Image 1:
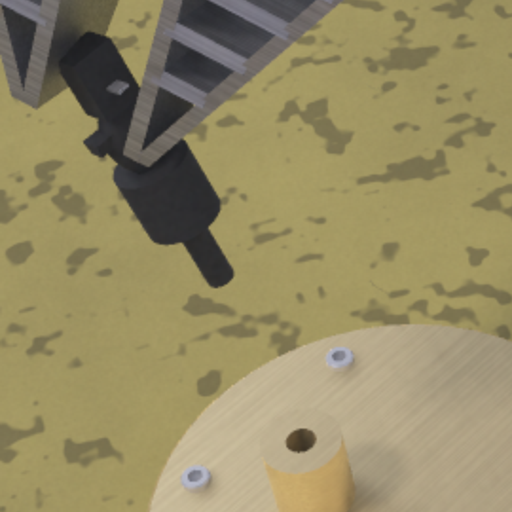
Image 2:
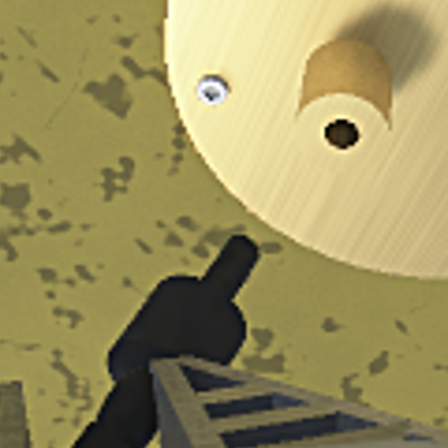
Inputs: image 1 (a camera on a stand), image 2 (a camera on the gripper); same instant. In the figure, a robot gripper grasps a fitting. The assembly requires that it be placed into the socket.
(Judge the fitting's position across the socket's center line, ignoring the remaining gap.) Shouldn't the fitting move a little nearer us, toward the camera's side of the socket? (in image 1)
Yes

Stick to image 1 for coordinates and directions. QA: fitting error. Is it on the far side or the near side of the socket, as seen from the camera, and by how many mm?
Far side, 9.6 mm

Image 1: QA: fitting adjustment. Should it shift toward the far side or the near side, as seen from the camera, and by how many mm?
Near side, 9.6 mm

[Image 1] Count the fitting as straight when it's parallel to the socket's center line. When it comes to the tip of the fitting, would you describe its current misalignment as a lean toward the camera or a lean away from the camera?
Toward

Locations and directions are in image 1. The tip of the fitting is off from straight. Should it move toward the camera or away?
away

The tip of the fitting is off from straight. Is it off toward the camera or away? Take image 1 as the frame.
toward

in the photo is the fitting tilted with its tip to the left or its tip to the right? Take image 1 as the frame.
right

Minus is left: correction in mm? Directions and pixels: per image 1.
4.9 mm

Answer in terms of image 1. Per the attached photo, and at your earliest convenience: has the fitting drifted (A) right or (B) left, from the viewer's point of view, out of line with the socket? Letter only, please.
B
